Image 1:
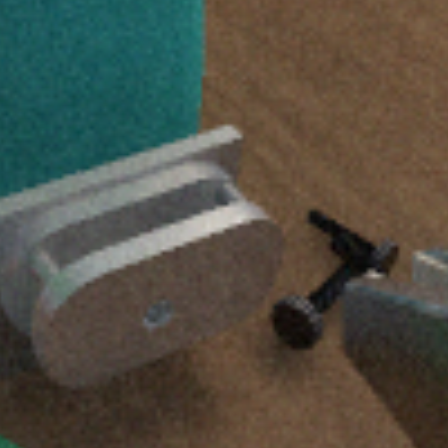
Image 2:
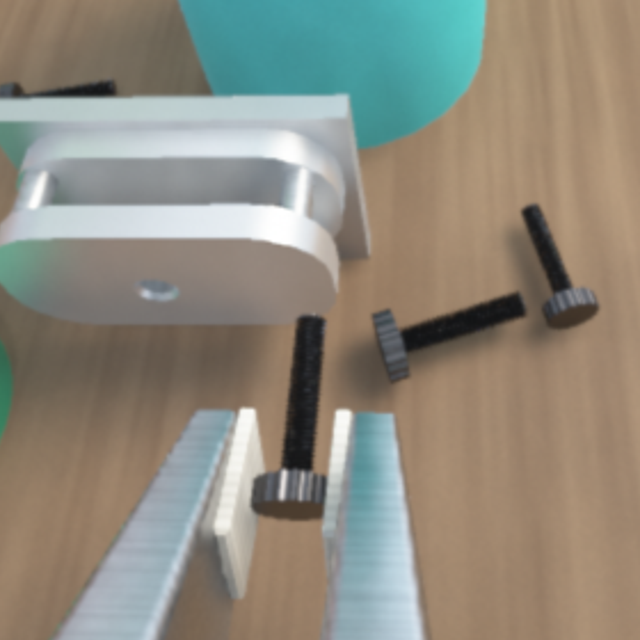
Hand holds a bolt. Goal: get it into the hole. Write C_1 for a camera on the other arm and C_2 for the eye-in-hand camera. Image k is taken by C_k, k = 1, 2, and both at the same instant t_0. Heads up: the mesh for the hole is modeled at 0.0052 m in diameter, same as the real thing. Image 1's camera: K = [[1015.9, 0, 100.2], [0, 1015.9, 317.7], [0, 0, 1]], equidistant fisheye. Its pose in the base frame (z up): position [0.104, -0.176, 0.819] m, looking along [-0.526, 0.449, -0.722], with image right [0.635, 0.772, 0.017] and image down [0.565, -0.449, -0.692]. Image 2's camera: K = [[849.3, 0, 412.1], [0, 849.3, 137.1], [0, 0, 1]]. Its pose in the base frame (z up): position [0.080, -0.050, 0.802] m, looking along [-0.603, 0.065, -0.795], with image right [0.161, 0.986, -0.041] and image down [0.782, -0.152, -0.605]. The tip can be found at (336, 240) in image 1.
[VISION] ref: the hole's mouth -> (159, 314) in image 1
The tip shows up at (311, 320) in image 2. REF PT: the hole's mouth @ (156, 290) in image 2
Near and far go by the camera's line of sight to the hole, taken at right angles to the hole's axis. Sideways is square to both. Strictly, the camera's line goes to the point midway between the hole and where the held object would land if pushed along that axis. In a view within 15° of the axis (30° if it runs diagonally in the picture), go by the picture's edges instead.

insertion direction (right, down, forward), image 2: [0.02, -0.80, 0.60]
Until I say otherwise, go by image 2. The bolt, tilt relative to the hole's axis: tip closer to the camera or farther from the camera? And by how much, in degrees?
0°
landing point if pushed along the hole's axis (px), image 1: (292, 198)
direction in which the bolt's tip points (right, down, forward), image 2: [0.02, -0.80, 0.60]
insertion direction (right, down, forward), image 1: [-0.49, -0.64, 0.60]
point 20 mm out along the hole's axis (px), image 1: (219, 388)
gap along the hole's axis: 13 mm
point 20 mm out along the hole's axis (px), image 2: (127, 420)
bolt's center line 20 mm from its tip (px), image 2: (295, 484)
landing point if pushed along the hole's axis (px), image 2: (320, 231)
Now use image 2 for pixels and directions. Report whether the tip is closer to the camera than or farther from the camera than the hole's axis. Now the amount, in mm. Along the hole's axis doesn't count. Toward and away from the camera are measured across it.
closer, 24 mm
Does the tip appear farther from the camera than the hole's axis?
no
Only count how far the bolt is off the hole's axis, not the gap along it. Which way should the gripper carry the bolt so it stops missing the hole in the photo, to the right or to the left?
It should carry it to the left.
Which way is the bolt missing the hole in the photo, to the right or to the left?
It's missing it to the right.
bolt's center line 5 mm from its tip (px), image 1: (354, 257)
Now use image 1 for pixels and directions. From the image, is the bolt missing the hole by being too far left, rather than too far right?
No
